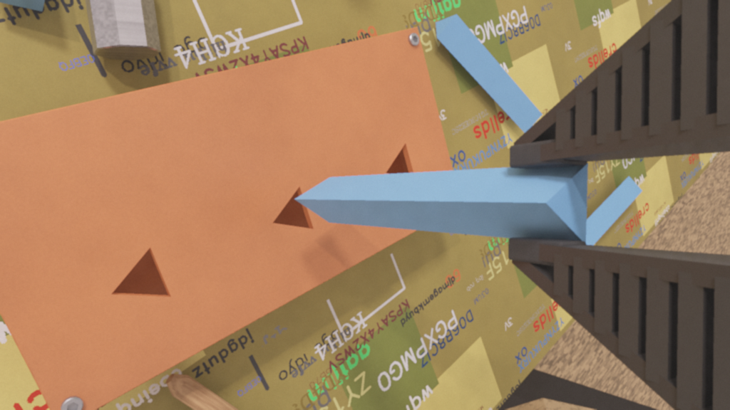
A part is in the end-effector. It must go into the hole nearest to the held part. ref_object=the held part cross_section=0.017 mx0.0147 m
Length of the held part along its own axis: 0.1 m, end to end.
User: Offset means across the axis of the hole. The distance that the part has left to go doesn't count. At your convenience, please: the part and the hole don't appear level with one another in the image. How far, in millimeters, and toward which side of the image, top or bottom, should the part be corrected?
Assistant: Toward the bottom, 5.4 mm
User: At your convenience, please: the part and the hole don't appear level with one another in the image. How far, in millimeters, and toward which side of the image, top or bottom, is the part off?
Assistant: Toward the top, 5.4 mm
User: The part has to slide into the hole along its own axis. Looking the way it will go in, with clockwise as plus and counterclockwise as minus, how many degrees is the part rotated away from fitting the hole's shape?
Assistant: +21.8°
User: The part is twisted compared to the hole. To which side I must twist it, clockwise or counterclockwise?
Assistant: Counterclockwise
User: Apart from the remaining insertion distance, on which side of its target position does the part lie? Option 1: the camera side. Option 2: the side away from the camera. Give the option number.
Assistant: 1
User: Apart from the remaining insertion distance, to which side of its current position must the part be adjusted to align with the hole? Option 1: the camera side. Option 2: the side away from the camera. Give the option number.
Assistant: 2
